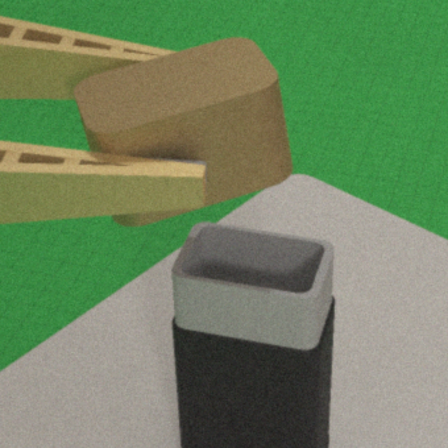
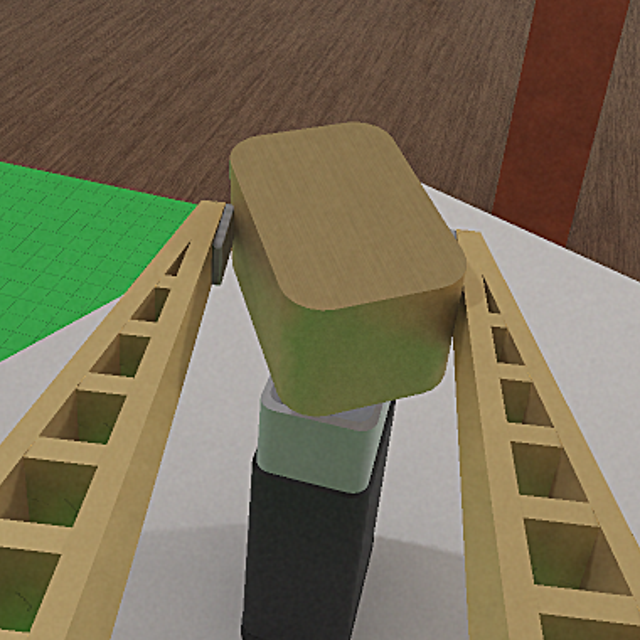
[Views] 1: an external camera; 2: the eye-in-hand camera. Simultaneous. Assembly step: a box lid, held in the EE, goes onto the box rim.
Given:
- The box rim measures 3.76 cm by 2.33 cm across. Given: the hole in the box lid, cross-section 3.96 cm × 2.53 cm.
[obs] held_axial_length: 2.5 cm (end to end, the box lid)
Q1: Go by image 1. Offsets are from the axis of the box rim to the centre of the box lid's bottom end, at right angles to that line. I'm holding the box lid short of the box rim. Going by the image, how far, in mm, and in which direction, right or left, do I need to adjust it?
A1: 14 mm, right
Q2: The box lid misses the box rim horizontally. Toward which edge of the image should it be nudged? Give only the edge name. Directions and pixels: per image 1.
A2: right
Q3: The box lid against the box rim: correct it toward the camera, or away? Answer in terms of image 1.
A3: toward the camera
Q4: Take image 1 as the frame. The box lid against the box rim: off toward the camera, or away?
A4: away
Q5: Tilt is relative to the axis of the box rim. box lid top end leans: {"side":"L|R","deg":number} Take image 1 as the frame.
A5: {"side":"L","deg":8}
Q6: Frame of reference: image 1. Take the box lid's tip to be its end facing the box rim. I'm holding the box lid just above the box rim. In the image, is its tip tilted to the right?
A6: Yes
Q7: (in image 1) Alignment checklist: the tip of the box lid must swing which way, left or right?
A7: left
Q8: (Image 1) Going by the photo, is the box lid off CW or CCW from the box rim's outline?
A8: It's off 32° CCW.
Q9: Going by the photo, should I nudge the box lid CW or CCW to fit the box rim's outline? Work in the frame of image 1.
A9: Nudge it 32° CW.
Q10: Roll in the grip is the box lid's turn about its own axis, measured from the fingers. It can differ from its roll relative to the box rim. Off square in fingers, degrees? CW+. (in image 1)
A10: -23°
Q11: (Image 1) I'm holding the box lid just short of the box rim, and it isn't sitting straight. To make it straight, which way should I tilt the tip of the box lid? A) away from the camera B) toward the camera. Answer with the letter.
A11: A
